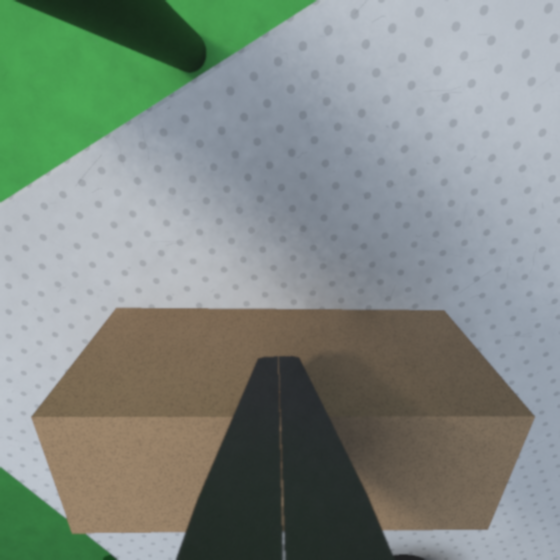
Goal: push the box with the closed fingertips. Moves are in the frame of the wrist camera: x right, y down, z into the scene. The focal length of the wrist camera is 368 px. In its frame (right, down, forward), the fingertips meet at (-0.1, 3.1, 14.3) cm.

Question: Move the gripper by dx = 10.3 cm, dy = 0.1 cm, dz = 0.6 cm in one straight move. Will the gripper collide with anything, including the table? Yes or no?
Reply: No

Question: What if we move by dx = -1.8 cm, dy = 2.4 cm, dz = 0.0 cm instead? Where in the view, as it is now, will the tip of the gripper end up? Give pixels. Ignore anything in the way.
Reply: (233, 422)

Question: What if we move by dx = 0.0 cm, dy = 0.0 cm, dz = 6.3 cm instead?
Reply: (279, 335)

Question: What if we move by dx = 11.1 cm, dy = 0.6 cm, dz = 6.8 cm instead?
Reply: (473, 344)

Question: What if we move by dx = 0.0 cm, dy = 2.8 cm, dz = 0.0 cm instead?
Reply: (278, 431)
